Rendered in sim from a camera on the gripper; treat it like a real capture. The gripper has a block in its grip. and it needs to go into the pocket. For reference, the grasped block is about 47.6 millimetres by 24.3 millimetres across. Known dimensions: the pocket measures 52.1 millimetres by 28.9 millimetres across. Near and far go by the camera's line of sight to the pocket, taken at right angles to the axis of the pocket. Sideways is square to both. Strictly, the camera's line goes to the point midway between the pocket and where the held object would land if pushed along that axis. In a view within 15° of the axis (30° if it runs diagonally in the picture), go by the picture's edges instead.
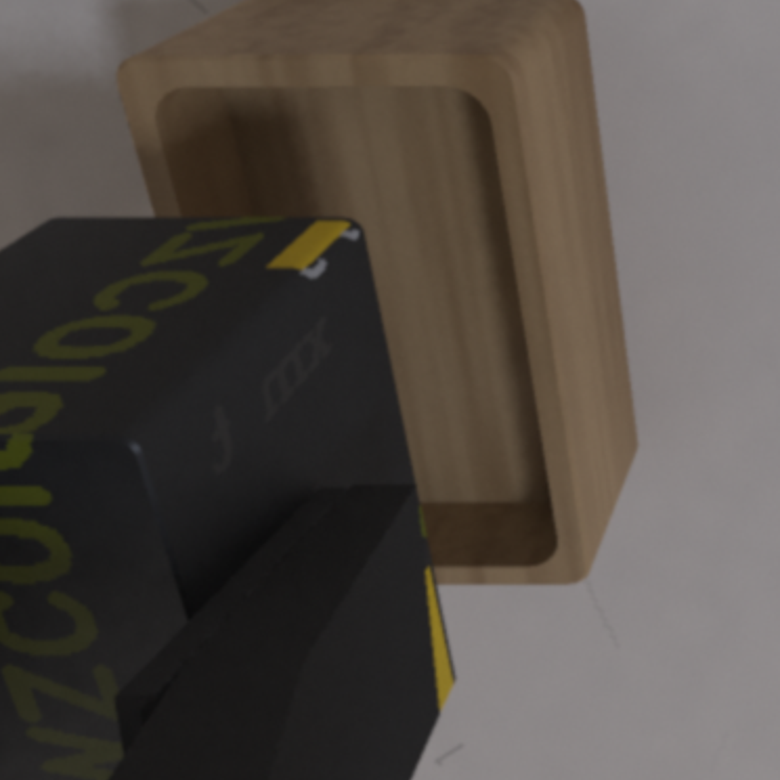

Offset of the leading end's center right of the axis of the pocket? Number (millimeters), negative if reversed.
0
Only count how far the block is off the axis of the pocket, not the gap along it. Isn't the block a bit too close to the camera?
No
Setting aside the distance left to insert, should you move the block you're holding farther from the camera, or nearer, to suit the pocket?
Nearer
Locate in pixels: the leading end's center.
x=268, y=472
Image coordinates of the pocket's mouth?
x=372, y=347
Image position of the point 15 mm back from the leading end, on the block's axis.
x=147, y=617
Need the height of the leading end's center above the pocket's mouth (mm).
13
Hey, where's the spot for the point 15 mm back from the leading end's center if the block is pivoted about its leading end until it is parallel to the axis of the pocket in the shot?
x=147, y=617
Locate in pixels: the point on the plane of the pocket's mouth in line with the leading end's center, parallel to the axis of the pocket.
x=348, y=375
